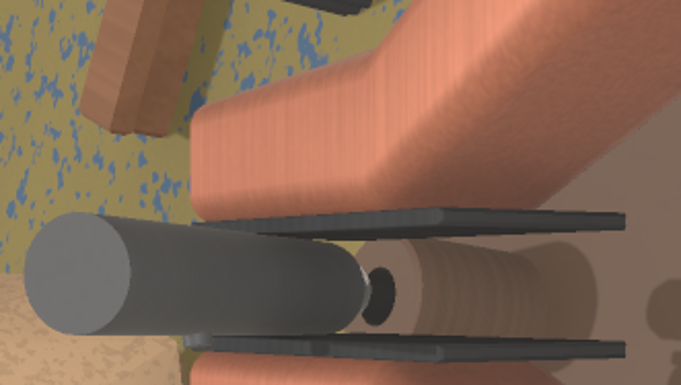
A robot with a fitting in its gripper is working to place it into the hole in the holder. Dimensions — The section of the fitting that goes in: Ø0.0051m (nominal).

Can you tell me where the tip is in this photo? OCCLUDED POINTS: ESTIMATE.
[348, 290]
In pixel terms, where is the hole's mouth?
[377, 296]
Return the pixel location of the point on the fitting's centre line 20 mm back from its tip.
[246, 284]
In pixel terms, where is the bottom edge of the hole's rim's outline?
[372, 326]
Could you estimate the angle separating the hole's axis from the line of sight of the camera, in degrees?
54
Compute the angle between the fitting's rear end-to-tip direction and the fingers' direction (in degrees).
57
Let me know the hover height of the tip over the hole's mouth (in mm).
9.3
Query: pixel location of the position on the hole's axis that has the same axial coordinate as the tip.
[291, 283]
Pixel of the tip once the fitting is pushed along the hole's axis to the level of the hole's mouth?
[436, 303]
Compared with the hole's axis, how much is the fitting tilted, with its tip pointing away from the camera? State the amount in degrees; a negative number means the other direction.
33
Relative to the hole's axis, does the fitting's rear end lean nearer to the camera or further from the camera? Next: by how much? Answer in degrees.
33° nearer
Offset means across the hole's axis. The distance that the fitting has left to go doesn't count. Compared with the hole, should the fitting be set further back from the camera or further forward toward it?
Further back
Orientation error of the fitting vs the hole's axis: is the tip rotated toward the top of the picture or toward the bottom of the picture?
up
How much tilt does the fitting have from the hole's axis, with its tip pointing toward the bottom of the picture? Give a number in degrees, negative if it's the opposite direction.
-2
